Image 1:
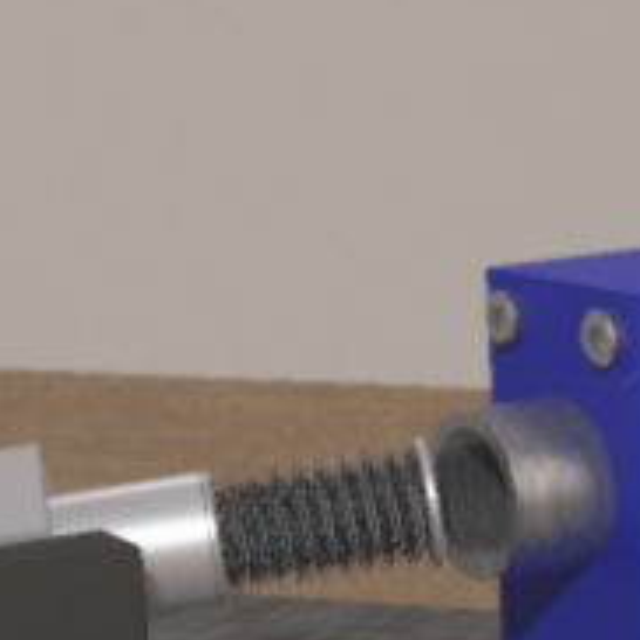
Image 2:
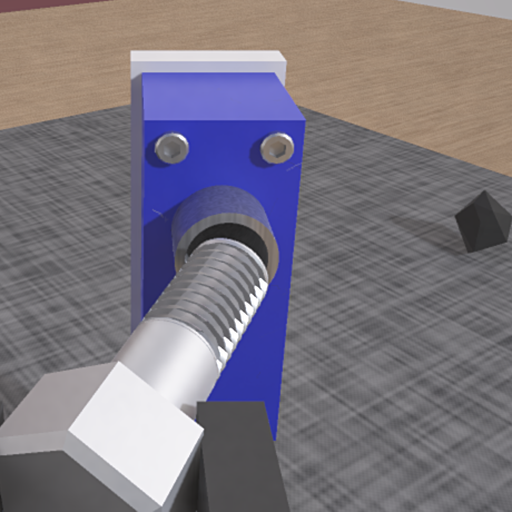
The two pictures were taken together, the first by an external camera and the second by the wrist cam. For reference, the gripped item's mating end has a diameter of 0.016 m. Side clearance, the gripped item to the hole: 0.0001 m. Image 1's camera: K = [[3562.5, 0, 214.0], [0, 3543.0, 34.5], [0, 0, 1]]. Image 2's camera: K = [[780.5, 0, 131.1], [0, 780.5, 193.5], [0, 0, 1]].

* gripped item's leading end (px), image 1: [434, 501]
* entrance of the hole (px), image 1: [470, 495]
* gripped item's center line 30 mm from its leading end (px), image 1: [180, 543]
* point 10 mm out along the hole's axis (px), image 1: [397, 507]
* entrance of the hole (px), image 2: [226, 260]
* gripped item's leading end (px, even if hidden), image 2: [229, 272]
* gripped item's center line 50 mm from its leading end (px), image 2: [104, 464]
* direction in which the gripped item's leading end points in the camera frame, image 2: [0.45, -0.46, 0.77]
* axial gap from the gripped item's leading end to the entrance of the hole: 4.9 mm
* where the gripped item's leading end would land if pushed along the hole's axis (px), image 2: [226, 260]
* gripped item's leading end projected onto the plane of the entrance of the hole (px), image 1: [470, 495]
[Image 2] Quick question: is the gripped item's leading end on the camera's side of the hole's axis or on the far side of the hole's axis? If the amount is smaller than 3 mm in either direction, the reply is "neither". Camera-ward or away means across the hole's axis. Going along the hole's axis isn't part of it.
neither
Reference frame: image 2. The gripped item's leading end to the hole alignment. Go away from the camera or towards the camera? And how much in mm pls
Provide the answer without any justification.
0.0 mm
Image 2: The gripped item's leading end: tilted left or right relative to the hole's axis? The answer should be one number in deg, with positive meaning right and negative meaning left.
27
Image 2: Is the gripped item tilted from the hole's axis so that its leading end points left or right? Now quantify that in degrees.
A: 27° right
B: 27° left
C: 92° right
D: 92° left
A
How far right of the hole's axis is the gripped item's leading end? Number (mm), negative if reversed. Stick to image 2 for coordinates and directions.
0.0
